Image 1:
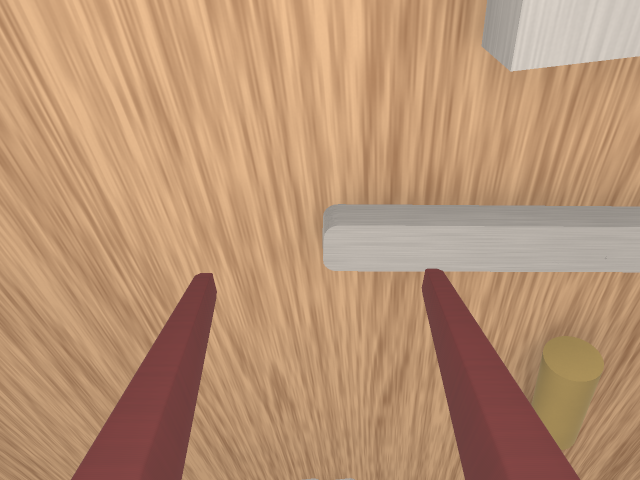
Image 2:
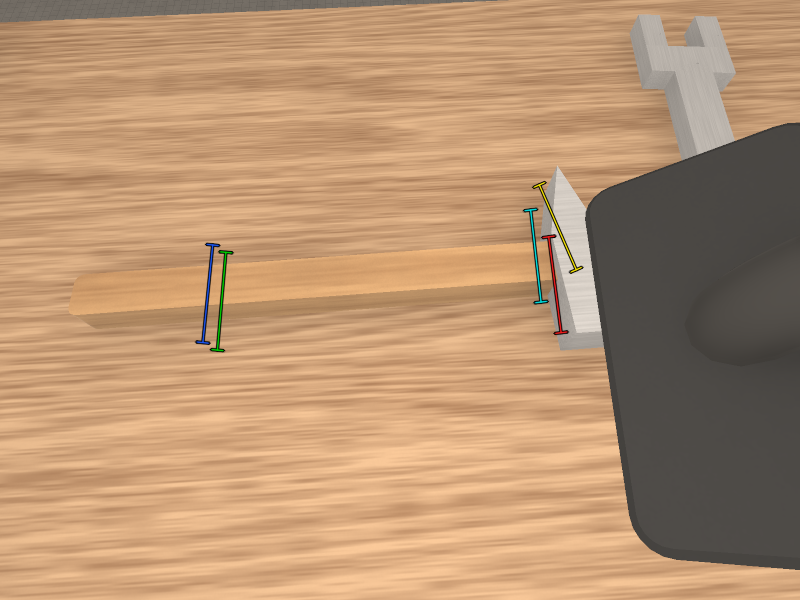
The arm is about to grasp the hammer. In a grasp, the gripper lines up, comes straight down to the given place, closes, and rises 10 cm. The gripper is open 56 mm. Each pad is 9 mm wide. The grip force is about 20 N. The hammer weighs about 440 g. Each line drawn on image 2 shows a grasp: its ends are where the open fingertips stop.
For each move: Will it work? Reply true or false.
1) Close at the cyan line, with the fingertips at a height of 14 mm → true
